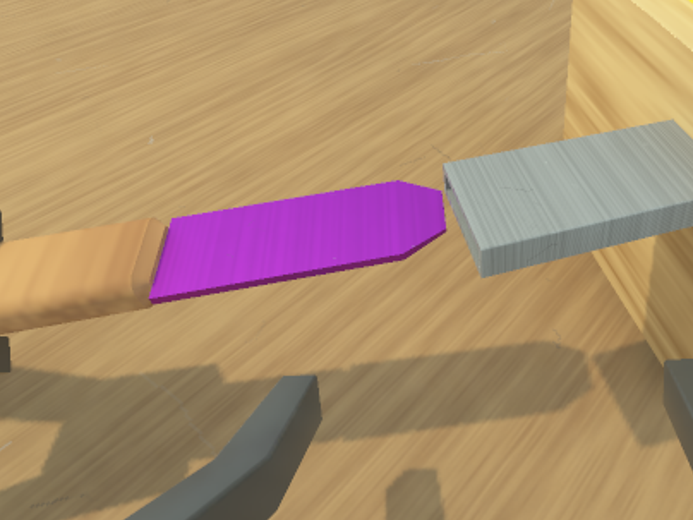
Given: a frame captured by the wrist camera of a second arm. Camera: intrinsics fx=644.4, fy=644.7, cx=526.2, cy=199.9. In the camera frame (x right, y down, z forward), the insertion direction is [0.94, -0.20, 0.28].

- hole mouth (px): (460, 217)
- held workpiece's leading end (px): (444, 210)
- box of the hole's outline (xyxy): [444, 173, 479, 267]
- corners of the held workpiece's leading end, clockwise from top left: (441, 190), (442, 194), (446, 231), (446, 228)
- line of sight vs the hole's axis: 80 degrees
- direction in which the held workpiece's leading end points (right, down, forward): [0.98, -0.17, 0.08]
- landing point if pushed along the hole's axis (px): (449, 209)
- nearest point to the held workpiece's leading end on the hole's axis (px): (454, 219)
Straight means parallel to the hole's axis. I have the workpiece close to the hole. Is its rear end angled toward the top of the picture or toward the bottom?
Top
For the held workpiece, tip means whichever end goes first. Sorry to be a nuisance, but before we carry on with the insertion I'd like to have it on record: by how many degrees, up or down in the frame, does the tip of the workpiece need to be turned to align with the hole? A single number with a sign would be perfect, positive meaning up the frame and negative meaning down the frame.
+2°
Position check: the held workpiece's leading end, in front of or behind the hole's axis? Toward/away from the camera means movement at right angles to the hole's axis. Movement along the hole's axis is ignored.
behind
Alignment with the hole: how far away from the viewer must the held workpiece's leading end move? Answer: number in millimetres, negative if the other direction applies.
-10
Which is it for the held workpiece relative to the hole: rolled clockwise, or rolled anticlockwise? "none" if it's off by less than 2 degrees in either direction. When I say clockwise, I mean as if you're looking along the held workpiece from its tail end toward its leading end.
clockwise
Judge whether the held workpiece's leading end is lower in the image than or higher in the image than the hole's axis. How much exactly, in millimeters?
higher, 2 mm
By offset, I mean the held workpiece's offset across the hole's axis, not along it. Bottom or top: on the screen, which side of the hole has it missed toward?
top
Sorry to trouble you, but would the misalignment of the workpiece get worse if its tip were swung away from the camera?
No
